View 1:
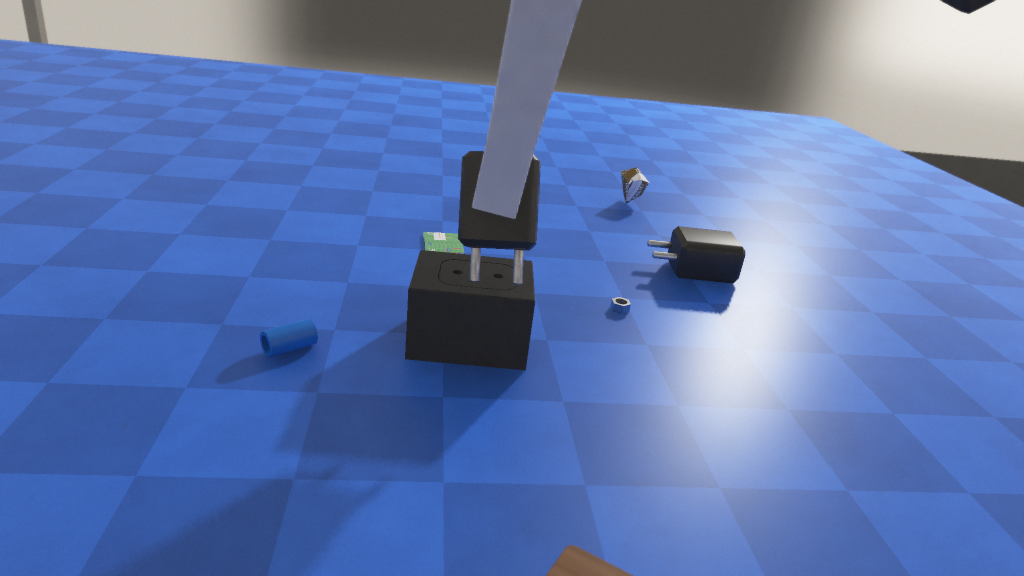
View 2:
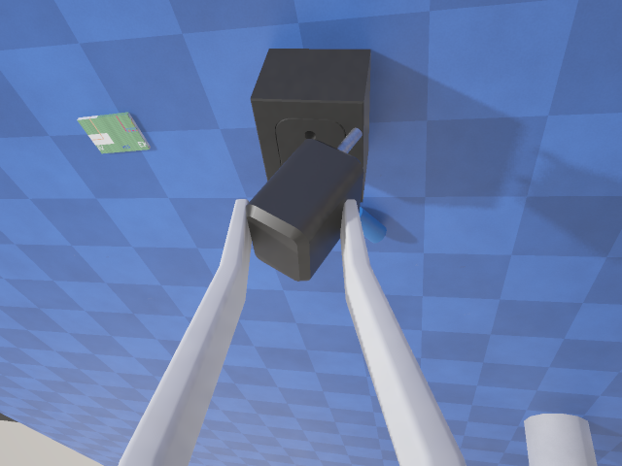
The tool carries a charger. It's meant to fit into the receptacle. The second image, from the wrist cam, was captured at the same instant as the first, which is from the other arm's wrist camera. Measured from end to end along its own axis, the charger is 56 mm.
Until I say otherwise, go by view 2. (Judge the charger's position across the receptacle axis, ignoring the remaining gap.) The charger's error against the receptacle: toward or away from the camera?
Toward
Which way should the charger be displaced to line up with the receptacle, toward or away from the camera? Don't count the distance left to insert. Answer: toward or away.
away
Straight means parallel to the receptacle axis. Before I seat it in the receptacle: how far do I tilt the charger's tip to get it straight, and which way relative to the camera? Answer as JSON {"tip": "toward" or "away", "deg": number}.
{"tip": "away", "deg": 7}
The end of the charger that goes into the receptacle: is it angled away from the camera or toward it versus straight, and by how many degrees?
Toward the camera, 7°
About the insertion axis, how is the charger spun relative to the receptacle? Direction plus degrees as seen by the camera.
CW 5°
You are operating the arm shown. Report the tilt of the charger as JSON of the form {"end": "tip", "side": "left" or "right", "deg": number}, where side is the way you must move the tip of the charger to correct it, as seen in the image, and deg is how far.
{"end": "tip", "side": "left", "deg": 24}
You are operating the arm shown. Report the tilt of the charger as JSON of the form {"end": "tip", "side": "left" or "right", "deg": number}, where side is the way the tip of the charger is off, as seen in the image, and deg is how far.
{"end": "tip", "side": "right", "deg": 24}
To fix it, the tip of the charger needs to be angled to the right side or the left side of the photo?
It needs to be angled to the left side.
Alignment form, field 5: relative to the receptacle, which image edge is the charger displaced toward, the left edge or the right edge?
Right edge
